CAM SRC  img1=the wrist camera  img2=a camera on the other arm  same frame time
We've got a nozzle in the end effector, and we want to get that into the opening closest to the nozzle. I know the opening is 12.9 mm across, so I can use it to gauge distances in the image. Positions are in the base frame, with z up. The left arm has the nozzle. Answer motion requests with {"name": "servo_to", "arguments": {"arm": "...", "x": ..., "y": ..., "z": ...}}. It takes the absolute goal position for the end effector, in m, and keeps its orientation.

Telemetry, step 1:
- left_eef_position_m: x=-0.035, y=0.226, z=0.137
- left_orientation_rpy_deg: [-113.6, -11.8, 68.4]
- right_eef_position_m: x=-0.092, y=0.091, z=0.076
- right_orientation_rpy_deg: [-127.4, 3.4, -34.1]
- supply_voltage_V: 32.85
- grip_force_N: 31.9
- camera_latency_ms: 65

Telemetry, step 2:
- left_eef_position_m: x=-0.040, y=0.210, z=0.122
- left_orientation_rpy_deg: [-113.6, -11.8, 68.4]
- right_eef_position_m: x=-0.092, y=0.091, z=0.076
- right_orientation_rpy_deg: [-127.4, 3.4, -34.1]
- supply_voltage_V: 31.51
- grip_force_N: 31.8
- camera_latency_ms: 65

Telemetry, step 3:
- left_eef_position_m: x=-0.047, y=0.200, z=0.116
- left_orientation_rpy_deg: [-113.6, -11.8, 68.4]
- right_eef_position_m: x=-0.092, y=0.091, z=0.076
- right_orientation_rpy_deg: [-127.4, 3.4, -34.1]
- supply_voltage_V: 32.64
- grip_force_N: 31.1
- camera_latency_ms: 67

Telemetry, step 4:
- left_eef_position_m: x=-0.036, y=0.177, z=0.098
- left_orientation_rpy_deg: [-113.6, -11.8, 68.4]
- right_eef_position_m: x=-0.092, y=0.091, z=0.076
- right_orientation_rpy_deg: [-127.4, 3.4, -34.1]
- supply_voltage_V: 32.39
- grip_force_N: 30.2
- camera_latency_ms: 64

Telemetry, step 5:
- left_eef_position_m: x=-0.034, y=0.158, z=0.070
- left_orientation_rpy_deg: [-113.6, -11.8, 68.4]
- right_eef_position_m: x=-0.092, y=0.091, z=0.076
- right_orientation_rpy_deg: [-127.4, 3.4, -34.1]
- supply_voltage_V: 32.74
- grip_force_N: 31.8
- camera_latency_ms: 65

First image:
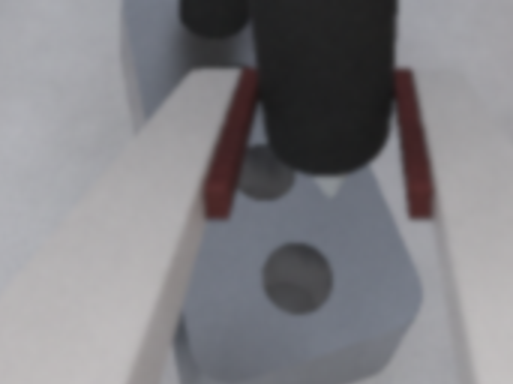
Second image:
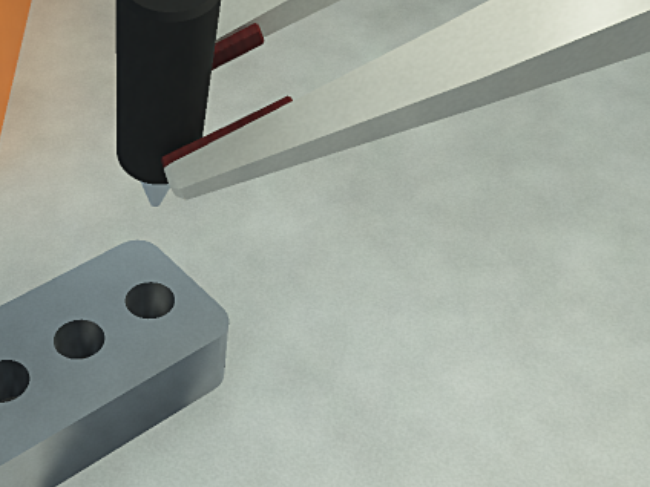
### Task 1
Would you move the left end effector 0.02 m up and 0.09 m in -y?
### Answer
{"name": "servo_to", "arguments": {"arm": "left", "x": -0.034, "y": 0.068, "z": 0.090}}

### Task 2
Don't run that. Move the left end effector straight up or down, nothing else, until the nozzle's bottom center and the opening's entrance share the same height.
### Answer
{"name": "servo_to", "arguments": {"arm": "left", "x": -0.034, "y": 0.158, "z": 0.038}}
